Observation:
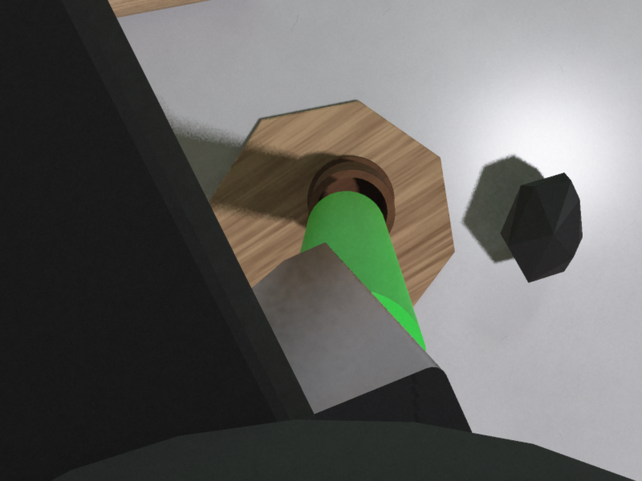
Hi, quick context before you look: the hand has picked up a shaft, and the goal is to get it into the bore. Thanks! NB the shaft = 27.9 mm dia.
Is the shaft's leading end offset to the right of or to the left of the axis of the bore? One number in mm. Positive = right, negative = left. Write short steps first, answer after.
Leading end at (346, 228), bore at (351, 213)
Gap along the axis ≈ 26.5 mm
Pushed straight in, it lands at (345, 215)
Its miss has a component of 5.8 px left
Scale that way ≈ 2.53 px/mm
Offset = 5.8 / 2.53 = 2.3 mm
Answer: -2.3
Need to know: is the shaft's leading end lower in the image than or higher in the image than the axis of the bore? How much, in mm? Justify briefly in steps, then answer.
Leading end at (346, 228), bore at (351, 213)
Gap along the axis ≈ 26.5 mm
Pushed straight in, it lands at (345, 215)
Its miss has a component of 2.4 px toward the bottom of the picture
Scale that way ≈ 2.49 px/mm
Offset = 2.4 / 2.49 = 1.0 mm
Answer: 1.0 mm lower
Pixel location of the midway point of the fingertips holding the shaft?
(345, 335)
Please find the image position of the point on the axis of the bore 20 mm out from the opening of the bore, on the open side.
(352, 222)
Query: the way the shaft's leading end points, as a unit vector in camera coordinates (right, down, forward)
[0.03, -0.22, 0.97]
